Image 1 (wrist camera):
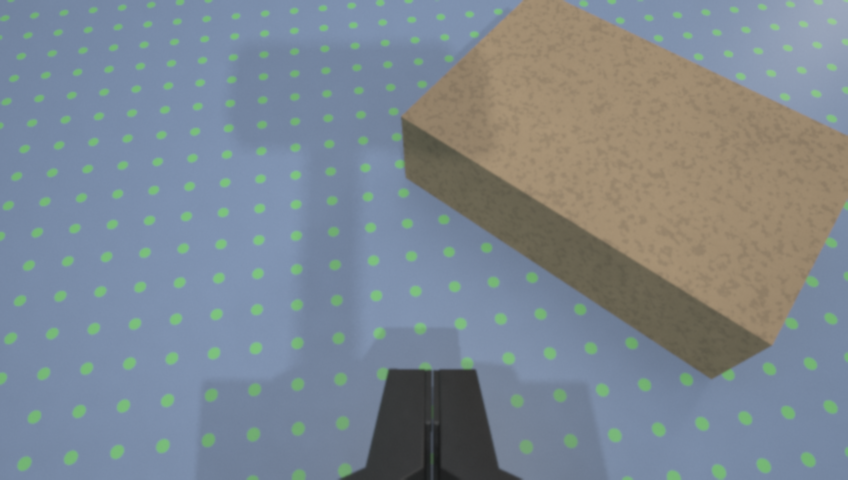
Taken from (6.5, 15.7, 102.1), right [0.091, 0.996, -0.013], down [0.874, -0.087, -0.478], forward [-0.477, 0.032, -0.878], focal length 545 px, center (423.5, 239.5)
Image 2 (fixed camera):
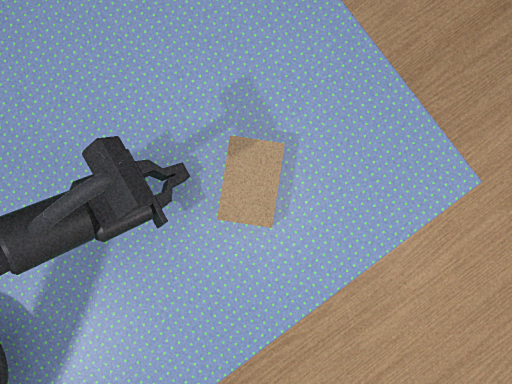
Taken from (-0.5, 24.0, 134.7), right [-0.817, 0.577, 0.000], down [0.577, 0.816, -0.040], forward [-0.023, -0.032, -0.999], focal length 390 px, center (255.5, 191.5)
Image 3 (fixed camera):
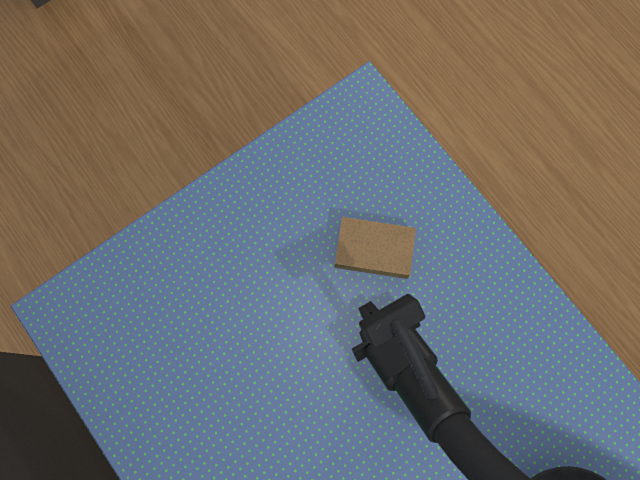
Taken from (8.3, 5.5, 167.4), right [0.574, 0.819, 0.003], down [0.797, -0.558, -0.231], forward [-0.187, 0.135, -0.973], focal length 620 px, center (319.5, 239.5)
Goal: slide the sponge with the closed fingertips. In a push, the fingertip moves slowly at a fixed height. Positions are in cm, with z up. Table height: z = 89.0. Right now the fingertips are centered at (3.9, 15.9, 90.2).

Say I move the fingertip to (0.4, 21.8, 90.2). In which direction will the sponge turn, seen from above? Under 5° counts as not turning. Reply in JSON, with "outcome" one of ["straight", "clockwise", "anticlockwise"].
{"outcome": "anticlockwise"}

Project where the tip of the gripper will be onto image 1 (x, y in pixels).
(650, 234)
